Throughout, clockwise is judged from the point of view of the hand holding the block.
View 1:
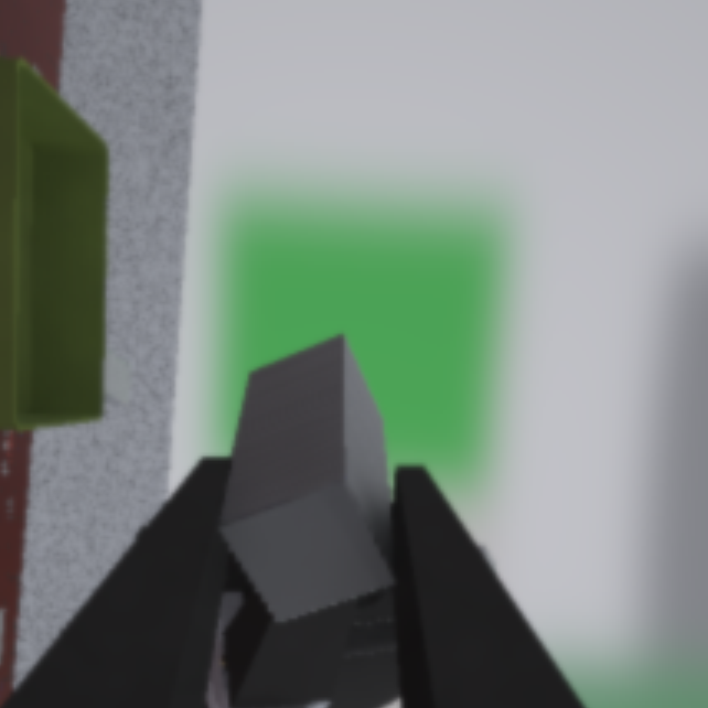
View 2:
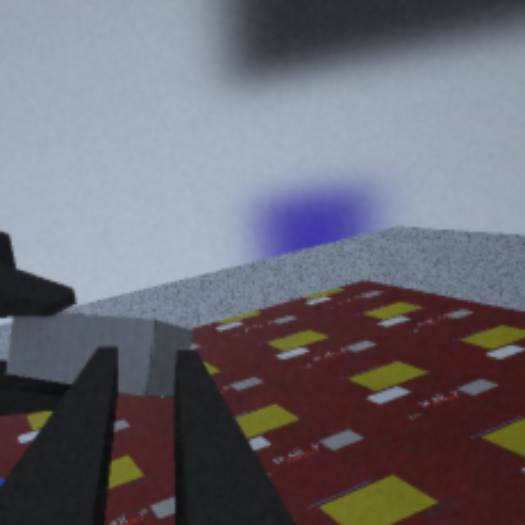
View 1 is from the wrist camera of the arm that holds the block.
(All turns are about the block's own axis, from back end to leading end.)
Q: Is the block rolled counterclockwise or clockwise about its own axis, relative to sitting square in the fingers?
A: counterclockwise
